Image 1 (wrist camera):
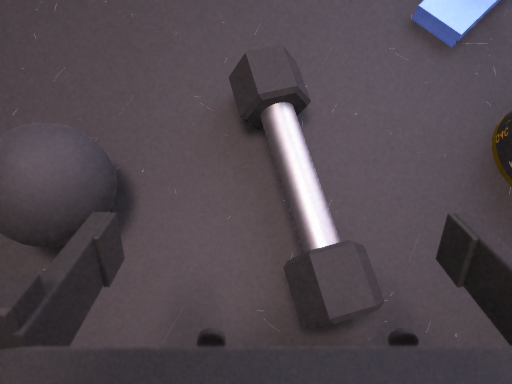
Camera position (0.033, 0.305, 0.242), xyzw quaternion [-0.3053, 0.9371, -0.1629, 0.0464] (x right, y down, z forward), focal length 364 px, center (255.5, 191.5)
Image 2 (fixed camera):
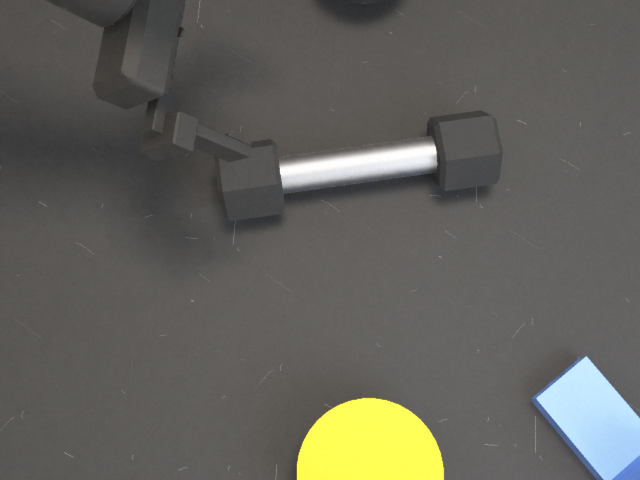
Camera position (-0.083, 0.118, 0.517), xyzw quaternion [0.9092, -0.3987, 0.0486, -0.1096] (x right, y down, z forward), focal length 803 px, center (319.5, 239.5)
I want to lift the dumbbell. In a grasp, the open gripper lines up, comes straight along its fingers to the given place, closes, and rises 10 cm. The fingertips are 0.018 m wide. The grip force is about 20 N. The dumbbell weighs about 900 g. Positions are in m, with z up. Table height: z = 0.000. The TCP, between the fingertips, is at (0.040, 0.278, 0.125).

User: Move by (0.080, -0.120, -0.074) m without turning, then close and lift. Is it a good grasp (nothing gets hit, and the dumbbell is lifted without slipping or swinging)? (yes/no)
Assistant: no
